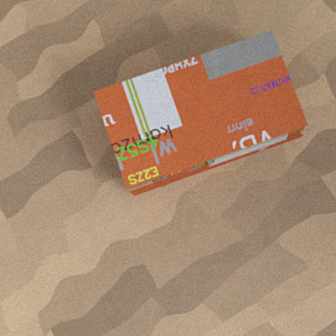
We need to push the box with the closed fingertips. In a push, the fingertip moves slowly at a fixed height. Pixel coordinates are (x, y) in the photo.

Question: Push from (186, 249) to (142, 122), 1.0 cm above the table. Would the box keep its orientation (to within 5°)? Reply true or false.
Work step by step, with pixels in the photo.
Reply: In the photo, it goes mostly up.
The center of mass is at (201, 115).
The push's line passes left of the center of mass.
Pushing up, left of the center of mass, turns it clockwise.
Answer: false
